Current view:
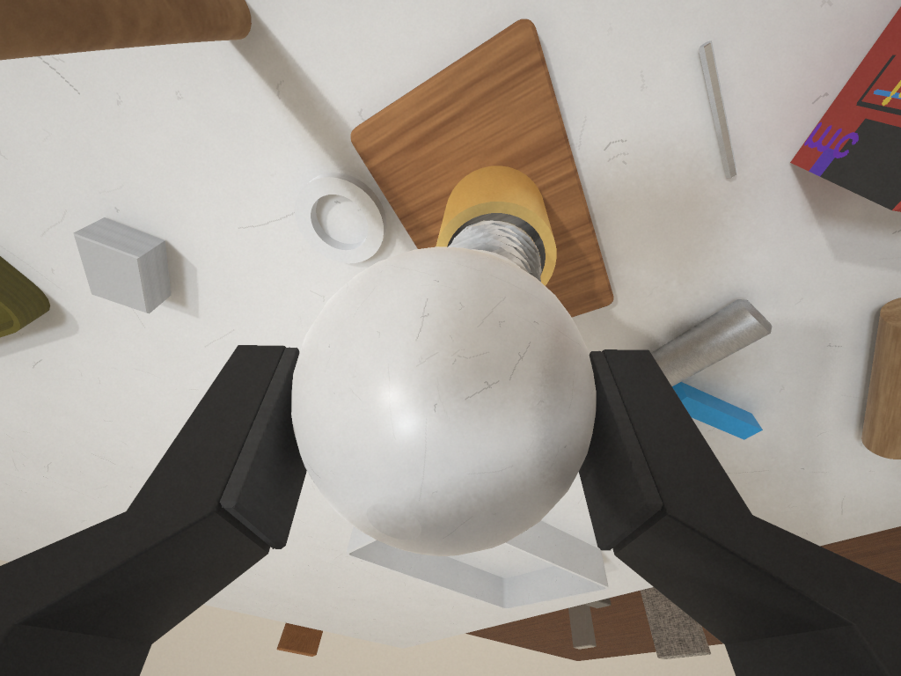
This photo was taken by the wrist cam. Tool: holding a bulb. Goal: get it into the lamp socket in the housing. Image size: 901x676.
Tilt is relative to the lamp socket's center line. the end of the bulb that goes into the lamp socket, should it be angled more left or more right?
left

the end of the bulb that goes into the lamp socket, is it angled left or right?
right

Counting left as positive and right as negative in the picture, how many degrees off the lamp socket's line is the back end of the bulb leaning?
8.0°

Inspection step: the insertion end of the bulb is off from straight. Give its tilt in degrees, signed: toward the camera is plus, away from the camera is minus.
-9.4°

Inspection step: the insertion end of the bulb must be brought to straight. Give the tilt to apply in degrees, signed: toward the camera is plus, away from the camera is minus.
9.4°

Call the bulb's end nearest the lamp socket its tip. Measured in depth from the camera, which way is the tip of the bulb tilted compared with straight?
Away from the camera
